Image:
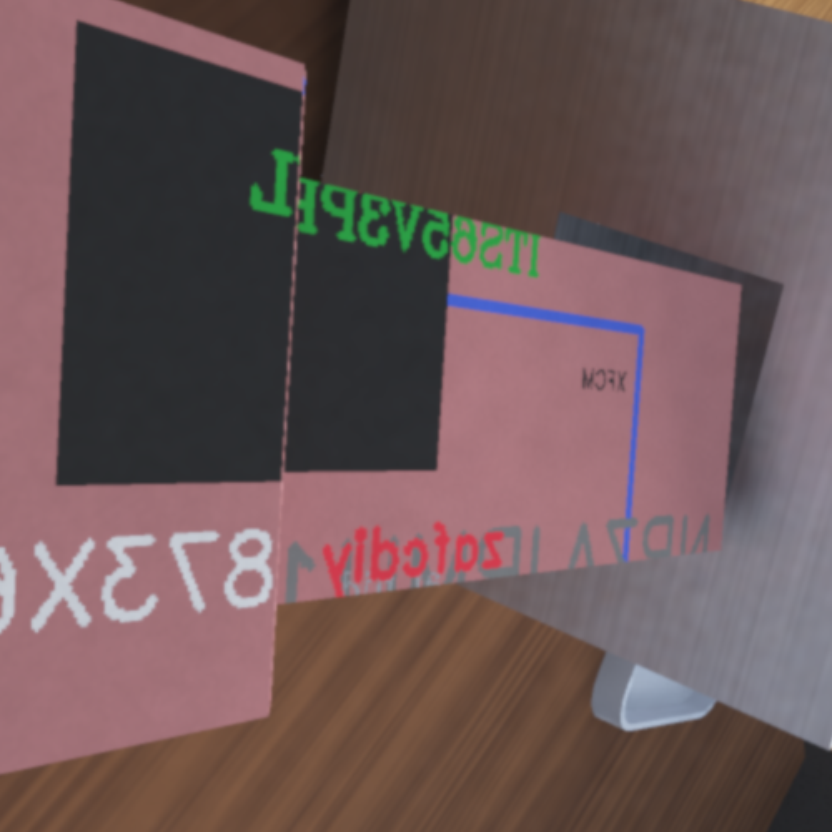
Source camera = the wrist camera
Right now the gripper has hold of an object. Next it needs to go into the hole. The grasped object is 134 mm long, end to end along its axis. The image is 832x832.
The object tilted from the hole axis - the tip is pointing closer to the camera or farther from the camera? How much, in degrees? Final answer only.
Closer, 5 deg
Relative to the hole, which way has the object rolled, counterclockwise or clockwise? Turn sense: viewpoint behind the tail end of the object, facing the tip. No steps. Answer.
Counterclockwise
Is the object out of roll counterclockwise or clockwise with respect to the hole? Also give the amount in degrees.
Counterclockwise, 15 deg
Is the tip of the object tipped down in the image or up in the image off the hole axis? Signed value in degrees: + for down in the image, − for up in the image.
10
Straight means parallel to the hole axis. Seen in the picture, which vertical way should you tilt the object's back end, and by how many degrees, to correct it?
Down, 10°
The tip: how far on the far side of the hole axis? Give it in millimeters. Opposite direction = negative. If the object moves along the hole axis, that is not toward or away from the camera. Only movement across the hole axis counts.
1.0
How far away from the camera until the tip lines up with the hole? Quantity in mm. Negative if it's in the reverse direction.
-1.0
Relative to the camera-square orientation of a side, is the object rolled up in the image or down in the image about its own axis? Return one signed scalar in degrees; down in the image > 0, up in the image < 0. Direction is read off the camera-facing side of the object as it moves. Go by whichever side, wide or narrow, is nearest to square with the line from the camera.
1
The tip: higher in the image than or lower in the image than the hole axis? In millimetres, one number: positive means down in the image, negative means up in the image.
5.9
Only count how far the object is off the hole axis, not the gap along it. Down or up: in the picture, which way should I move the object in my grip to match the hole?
up
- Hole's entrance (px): x=638, y=370
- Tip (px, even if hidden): x=626, y=409
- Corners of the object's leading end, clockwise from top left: x=540, y=287, x=737, y=293, x=718, y=541, x=525, y=514
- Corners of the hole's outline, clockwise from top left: x=559, y=211, x=784, y=284, x=718, y=529, x=509, y=446
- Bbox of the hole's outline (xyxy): [509, 211, 784, 529]
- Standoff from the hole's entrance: 5.2 mm
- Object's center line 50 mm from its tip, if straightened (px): x=439, y=454
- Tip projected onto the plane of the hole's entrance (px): x=641, y=405
